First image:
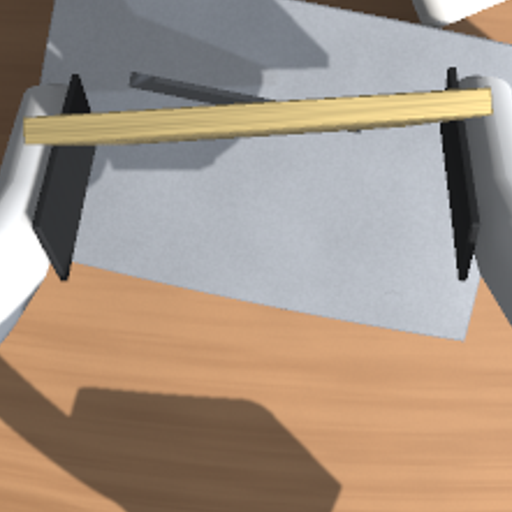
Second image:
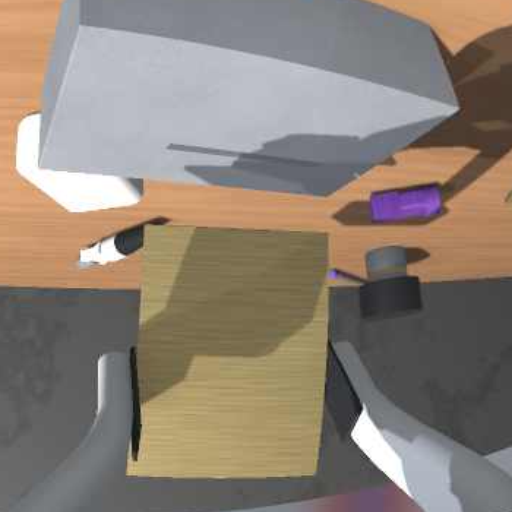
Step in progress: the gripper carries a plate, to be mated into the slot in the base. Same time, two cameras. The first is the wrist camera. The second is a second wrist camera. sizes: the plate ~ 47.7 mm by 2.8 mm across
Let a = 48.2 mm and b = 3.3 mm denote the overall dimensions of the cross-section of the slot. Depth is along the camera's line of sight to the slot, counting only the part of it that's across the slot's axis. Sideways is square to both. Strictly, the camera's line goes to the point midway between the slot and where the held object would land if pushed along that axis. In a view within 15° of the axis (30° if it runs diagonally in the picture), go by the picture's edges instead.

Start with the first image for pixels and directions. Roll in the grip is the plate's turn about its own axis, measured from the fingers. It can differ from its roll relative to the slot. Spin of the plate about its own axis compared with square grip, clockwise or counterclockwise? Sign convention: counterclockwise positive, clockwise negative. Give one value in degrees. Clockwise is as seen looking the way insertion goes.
2.9
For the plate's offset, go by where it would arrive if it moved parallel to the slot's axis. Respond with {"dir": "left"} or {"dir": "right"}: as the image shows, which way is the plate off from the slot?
{"dir": "right"}
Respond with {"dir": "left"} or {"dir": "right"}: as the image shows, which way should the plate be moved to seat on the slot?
{"dir": "left"}
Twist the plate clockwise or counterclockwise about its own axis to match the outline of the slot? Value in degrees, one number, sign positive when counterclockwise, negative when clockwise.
-15.0
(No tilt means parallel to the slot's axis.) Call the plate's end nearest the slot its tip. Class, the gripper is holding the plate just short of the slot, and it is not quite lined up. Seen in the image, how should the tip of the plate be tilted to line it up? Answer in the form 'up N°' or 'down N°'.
up 6.8°
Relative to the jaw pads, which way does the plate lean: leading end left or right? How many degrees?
left, 3.6°
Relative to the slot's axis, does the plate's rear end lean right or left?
right
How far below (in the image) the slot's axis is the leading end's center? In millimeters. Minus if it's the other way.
3.0
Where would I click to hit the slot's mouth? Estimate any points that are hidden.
(244, 102)
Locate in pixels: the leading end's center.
(267, 128)
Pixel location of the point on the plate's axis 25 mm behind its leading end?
(264, 124)
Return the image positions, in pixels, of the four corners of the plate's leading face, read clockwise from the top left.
(131, 128), (402, 111), (403, 127), (132, 144)
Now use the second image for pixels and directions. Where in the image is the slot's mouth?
(249, 156)
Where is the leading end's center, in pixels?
(238, 229)
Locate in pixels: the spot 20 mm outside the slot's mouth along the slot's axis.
(258, 226)
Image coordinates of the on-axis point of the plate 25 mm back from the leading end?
(235, 330)
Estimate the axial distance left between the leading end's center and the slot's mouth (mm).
21.8 mm
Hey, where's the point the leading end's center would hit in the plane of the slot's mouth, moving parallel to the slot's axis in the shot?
(230, 150)
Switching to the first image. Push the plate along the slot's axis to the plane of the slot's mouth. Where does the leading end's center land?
(275, 117)
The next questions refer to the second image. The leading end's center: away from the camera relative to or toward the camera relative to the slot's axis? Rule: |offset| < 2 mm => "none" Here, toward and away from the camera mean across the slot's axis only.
toward
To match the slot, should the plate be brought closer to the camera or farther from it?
Farther
